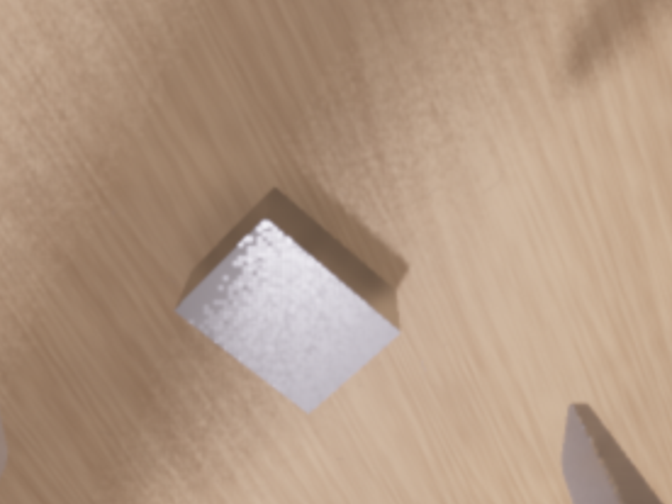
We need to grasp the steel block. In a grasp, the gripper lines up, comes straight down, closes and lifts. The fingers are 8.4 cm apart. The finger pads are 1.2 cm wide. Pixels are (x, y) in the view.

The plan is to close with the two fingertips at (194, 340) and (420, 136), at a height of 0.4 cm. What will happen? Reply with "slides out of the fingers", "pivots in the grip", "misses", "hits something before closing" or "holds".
holds
